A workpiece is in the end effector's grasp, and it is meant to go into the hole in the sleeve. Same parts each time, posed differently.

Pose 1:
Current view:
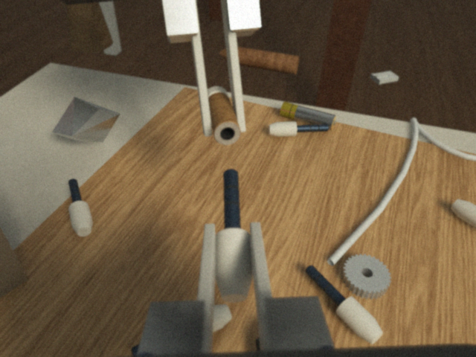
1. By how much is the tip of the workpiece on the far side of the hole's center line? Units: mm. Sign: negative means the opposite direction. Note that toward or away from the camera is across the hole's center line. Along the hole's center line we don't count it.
1.5
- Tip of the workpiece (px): (230, 171)
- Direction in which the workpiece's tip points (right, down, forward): [-0.04, -0.82, 0.58]

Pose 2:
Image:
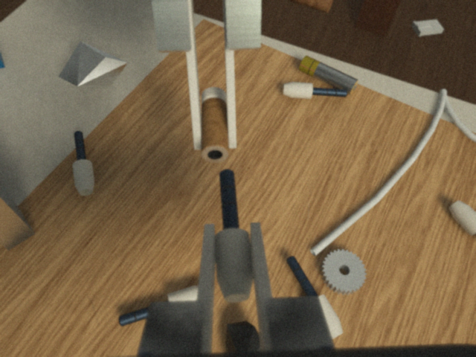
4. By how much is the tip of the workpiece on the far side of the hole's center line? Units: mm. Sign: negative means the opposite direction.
-9.1
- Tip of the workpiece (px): (226, 172)
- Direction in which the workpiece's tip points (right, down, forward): [-0.08, -0.81, 0.58]

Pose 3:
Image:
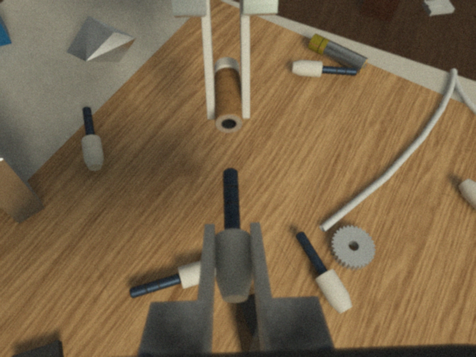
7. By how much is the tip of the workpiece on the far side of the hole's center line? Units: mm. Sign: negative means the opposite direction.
-1.7
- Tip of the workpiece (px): (230, 170)
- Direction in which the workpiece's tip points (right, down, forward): [-0.04, -0.83, 0.56]

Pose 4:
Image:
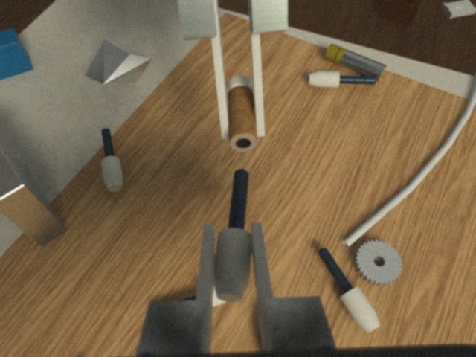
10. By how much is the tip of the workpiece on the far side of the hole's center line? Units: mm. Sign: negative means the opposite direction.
-3.1
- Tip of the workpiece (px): (241, 171)
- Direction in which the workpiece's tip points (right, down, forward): [0.09, -0.81, 0.58]

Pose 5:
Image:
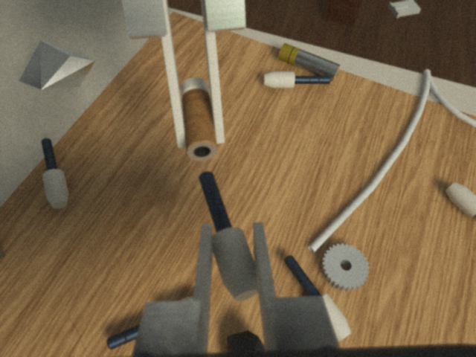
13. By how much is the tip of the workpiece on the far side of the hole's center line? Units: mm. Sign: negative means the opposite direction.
6.5
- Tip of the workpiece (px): (205, 174)
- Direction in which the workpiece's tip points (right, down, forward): [-0.31, -0.78, 0.54]

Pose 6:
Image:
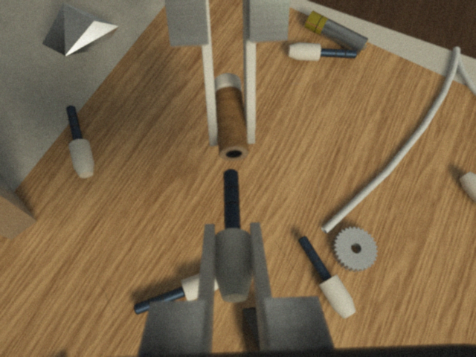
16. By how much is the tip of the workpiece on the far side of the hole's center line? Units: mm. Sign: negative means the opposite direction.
0.0
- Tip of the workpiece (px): (230, 171)
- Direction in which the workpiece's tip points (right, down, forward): [-0.04, -0.82, 0.58]

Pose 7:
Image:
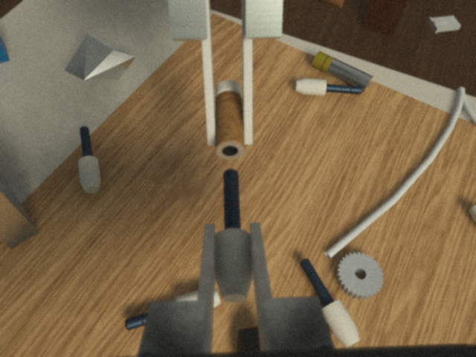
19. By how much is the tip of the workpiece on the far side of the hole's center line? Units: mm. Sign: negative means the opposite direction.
0.0
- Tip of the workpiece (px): (230, 171)
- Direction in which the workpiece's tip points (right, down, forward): [-0.04, -0.82, 0.58]

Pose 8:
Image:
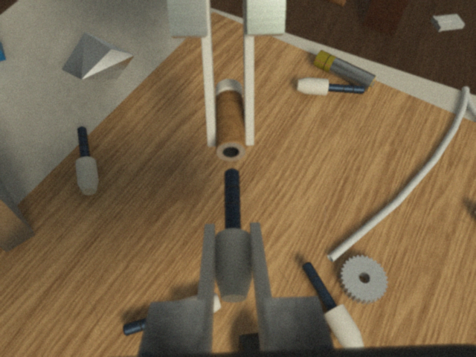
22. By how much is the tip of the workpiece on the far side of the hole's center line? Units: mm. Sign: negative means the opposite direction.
3.7
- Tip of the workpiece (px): (231, 171)
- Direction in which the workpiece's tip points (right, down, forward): [-0.02, -0.82, 0.57]
